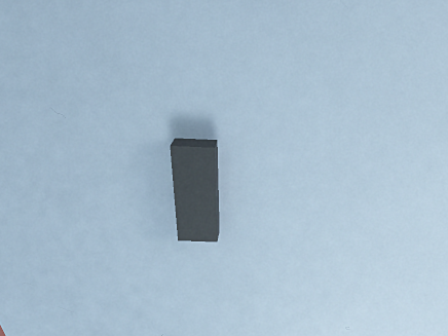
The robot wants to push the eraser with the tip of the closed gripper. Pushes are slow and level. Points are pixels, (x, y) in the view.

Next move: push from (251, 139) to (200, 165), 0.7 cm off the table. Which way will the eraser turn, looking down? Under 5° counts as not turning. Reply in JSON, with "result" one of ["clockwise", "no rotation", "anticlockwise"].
{"result": "anticlockwise"}

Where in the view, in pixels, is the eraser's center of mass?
(196, 192)

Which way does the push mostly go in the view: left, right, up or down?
left
